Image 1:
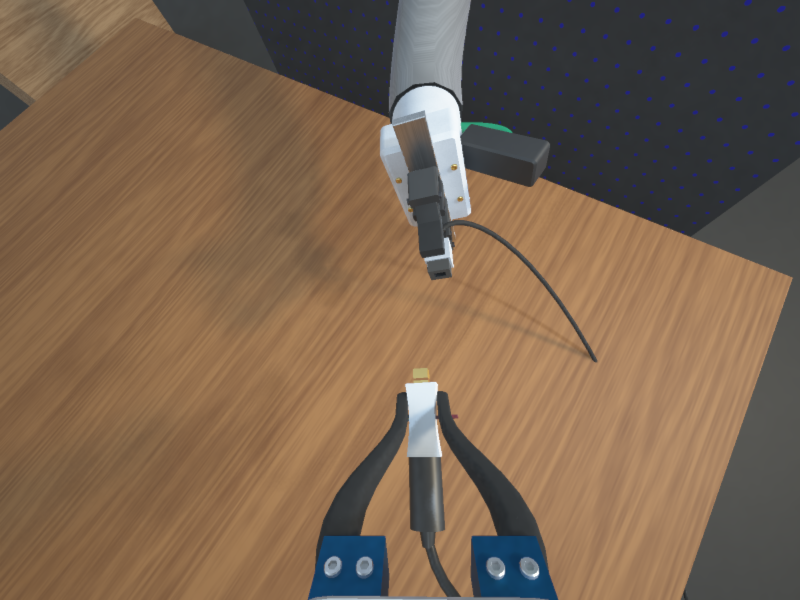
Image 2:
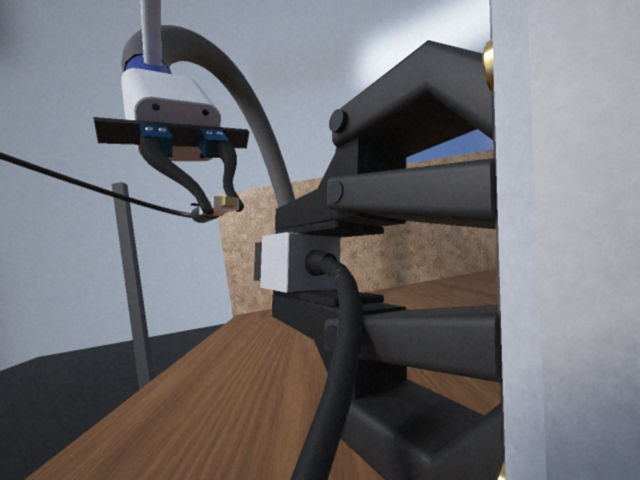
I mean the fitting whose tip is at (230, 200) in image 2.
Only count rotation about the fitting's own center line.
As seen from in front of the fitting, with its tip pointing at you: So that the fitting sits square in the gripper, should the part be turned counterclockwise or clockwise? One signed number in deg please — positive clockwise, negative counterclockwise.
-11
